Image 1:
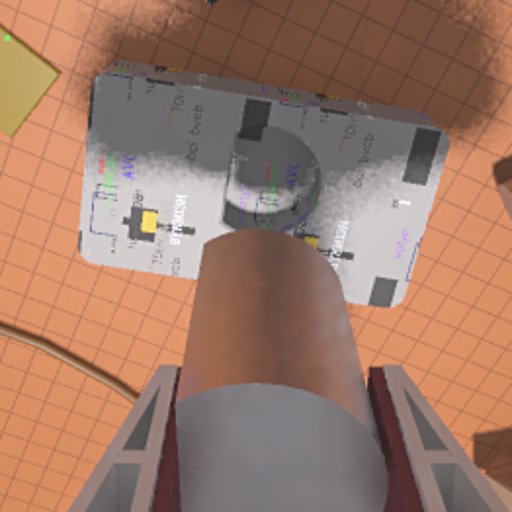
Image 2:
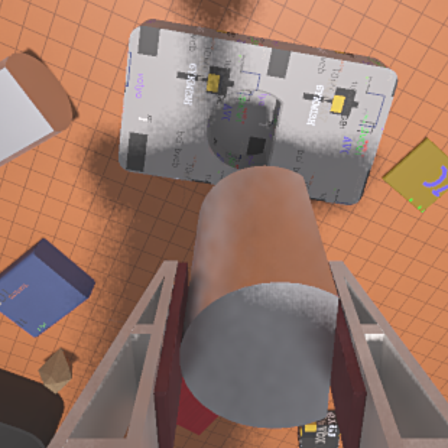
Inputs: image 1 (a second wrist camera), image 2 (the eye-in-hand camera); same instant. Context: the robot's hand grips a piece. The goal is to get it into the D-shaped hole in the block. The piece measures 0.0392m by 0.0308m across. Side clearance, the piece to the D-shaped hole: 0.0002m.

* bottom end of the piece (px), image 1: [256, 308]
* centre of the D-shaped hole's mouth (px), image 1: [263, 184]
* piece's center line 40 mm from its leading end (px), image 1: [255, 450]
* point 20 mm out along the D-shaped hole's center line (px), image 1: [263, 209]
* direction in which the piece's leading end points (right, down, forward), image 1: [0.00, -0.34, 0.94]
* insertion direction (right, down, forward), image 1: [0.00, -0.34, 0.94]
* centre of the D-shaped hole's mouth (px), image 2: [249, 132]
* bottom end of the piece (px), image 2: [263, 224]
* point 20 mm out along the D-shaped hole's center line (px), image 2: [251, 151]
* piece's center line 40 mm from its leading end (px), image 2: [273, 330]
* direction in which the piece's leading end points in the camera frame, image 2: [0.00, -0.34, 0.94]
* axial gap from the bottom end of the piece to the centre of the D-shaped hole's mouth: 72 mm
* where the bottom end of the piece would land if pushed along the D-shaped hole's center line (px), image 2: [254, 132]
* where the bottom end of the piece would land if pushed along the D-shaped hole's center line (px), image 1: [256, 185]
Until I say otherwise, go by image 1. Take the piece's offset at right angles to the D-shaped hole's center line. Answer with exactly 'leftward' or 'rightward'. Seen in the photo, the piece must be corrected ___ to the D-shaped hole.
rightward
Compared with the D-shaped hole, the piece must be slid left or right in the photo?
Right
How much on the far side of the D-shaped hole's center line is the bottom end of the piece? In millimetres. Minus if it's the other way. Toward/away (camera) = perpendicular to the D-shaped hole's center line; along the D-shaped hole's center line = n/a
0
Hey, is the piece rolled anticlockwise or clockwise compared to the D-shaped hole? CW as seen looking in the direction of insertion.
anticlockwise
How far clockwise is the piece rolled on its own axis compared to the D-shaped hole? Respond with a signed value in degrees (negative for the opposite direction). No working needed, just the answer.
-9.9
